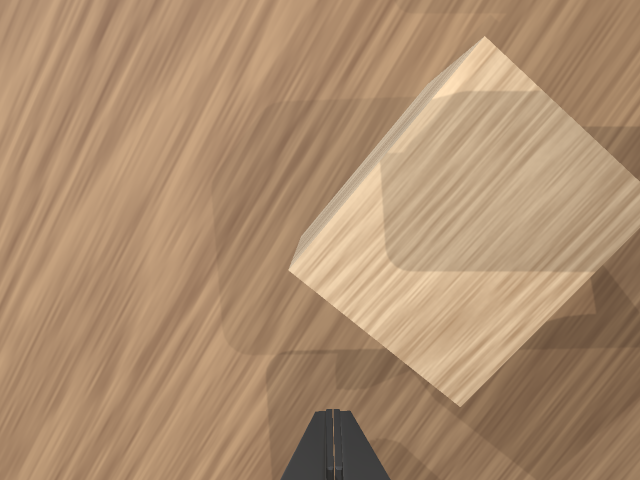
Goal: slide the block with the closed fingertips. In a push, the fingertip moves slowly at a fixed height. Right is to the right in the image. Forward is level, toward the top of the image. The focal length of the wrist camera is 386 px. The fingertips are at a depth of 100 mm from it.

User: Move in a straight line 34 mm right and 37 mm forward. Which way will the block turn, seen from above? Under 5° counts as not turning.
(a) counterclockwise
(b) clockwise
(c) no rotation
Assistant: a

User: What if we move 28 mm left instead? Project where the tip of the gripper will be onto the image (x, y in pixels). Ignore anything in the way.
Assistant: (227, 421)

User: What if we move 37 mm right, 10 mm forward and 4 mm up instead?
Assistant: (485, 398)

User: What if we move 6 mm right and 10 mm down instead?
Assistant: (355, 399)
